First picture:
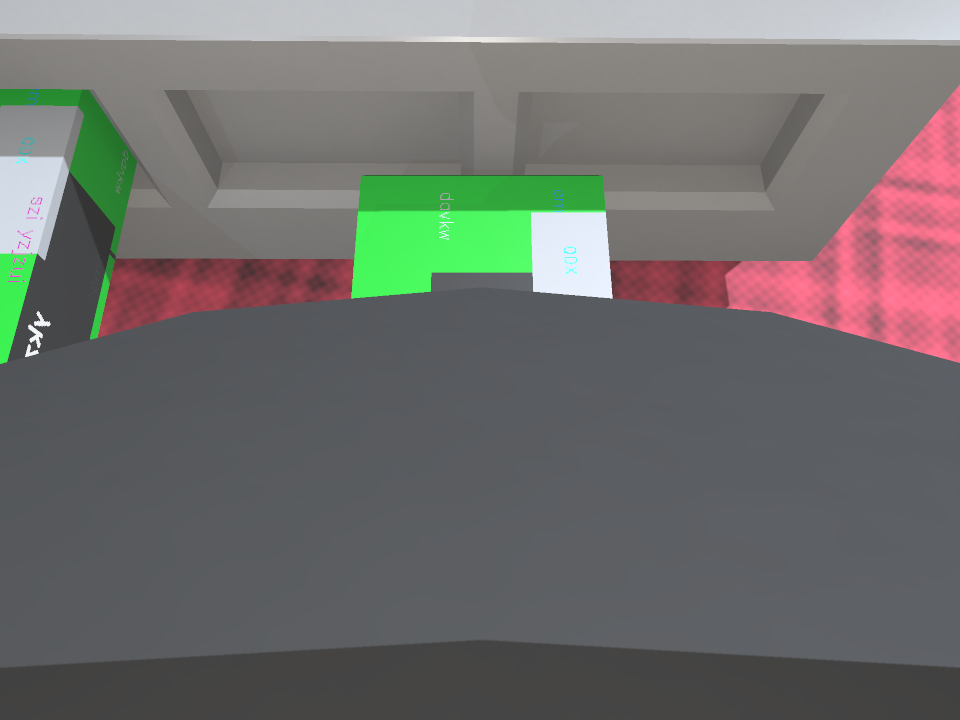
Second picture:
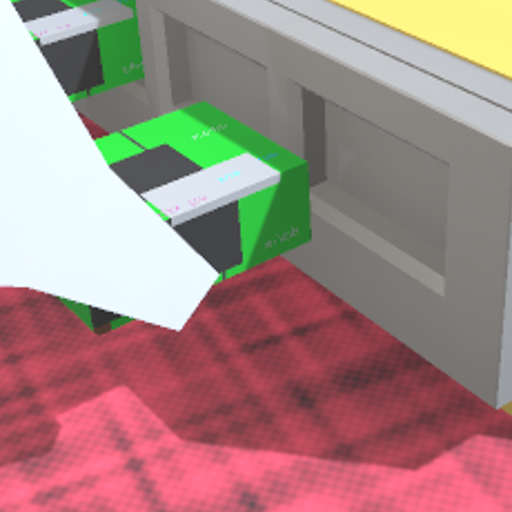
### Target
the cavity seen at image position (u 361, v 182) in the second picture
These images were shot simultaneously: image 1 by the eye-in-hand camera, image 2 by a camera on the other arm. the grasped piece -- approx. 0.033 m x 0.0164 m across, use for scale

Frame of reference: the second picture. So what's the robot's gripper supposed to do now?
Shift the grasped piece 10 mm toward the bottom of the picture and 24 mm nearer to the camera. Then push it straight in.
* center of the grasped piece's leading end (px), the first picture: (481, 207)
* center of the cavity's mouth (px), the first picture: (661, 158)
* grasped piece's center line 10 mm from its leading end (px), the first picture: (481, 266)
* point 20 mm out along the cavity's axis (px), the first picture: (676, 282)
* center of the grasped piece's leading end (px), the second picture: (258, 167)
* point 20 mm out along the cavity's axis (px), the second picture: (267, 223)
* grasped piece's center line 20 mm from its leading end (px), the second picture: (168, 203)
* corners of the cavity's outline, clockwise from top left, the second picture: (292, 90), (439, 170), (435, 282), (297, 193)
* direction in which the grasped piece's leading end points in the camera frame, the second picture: [0.82, -0.36, 0.45]
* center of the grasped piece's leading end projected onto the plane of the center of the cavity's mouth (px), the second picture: (275, 160)
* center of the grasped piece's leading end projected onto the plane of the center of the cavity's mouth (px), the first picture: (481, 184)

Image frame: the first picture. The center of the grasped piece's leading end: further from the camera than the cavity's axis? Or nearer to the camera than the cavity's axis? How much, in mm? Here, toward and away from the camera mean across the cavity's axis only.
further, 2 mm
